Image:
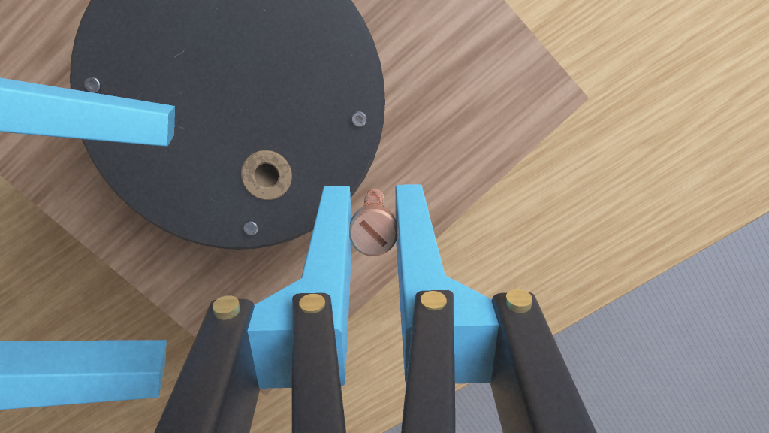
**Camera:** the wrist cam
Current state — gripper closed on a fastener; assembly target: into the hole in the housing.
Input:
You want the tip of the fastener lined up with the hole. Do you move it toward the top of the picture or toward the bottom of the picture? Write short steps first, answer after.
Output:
Tip at (374, 197), hole at (266, 175)
Gap along the axis ≈ 7.5 mm
Pushed straight in, it lands at (374, 192)
Its miss has a component of 16.5 px toward the bottom of the picture
Scale that way ≈ 3.12 px/mm
Offset = 16.5 / 3.12 = 5.3 mm
So: Up
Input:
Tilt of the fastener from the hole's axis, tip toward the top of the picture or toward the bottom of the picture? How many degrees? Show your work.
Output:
Tip at (374, 197)
30 mm back along its center line: (373, 221)
If it were straight, that would be at (374, 226)
The difference has a component of 5.1 px toward the top of the picture
At about 3.81 px/mm, that's 5.1 / 3.81 = 1.3 mm
Its tail end leans asin(1.3 / 30) = 2° that way, so its tip points toward the bottom of the picture
So: Down, 2°
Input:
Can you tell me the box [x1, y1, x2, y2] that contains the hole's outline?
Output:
[254, 164, 278, 187]
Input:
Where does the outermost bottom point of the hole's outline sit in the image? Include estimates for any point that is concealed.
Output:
(266, 187)
